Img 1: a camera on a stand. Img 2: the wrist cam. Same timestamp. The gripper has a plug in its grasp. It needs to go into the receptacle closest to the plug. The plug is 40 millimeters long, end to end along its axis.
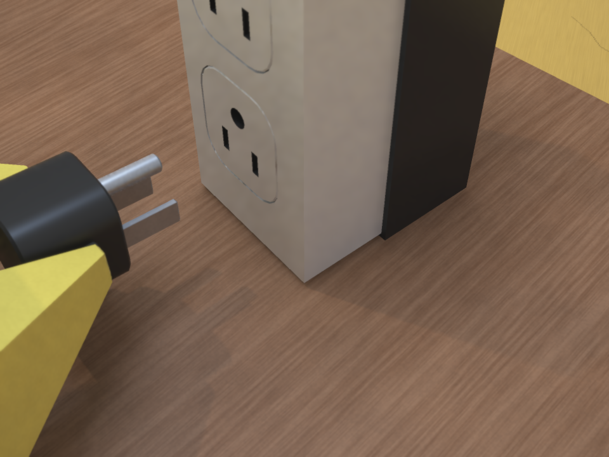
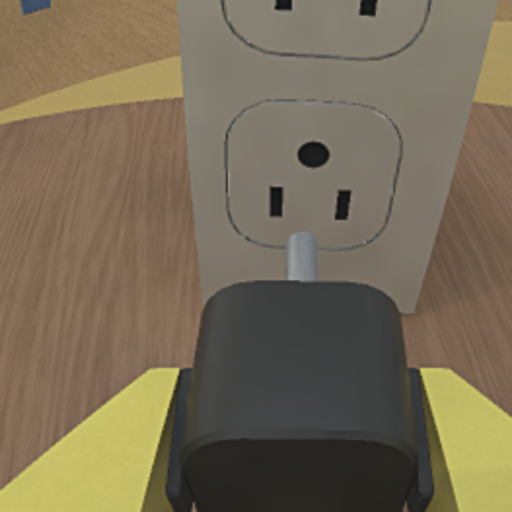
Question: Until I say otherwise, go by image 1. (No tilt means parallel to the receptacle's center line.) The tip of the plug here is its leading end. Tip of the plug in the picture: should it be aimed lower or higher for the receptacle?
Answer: higher
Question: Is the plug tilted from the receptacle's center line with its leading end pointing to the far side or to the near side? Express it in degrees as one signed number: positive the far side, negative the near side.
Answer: 1
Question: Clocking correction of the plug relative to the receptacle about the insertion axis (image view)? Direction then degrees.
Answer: CW 3 deg
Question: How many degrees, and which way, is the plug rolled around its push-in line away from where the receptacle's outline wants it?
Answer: 3° counterclockwise.
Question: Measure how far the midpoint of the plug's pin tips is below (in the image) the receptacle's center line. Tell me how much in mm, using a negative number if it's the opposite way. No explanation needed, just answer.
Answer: 0.6
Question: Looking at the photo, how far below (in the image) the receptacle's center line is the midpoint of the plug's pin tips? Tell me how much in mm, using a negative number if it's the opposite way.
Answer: 0.6
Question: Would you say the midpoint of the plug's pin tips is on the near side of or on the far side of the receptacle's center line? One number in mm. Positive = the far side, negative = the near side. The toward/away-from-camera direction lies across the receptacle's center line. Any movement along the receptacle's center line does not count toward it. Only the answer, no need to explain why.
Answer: 3.1
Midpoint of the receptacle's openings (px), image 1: (238, 136)
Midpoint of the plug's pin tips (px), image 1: (161, 180)
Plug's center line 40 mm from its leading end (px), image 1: (7, 255)
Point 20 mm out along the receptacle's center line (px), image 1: (172, 171)
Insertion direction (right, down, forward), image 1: [0.77, -0.47, 0.42]
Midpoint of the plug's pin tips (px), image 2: (302, 270)
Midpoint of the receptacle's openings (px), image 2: (311, 181)
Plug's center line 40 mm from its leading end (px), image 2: (298, 496)
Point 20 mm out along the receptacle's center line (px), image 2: (313, 249)
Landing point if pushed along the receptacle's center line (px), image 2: (301, 192)
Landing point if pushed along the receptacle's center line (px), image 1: (235, 140)
